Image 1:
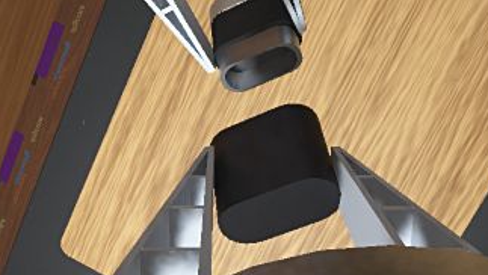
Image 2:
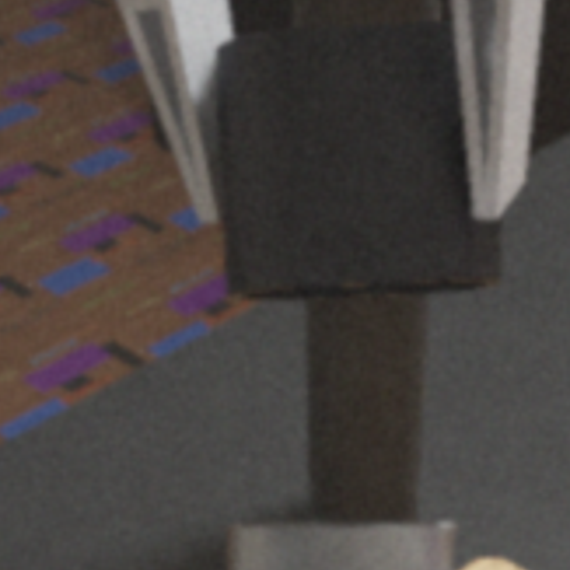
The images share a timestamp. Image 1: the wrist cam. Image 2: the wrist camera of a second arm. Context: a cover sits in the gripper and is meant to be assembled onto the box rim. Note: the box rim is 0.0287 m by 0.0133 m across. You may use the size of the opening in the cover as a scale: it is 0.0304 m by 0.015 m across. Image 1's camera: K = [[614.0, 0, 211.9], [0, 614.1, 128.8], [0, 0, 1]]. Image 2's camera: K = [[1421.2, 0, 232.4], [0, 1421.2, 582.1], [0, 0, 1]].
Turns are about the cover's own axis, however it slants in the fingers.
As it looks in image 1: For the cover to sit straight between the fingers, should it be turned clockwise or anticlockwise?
clockwise
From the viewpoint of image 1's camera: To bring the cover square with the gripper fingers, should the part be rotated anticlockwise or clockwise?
clockwise
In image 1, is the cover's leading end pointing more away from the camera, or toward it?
away
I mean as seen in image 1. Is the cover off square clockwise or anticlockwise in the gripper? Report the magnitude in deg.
26 degrees anticlockwise
